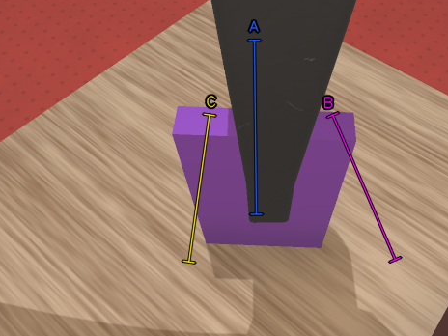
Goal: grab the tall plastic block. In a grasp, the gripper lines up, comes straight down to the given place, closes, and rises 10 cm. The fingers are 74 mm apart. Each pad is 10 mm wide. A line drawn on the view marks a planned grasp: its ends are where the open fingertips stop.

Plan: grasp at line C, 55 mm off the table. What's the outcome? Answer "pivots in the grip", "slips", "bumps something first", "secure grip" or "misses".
secure grip
